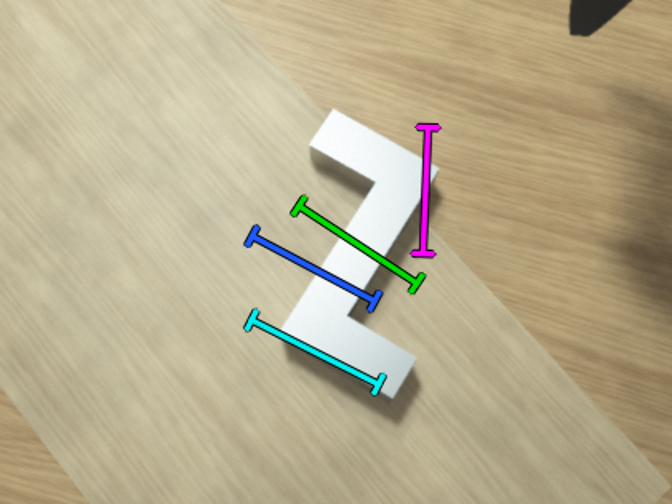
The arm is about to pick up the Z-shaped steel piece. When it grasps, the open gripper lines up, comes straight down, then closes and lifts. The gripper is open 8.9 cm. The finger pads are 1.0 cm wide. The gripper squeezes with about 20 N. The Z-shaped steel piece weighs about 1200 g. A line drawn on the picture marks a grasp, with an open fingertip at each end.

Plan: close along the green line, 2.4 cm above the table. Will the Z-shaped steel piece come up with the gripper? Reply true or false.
false
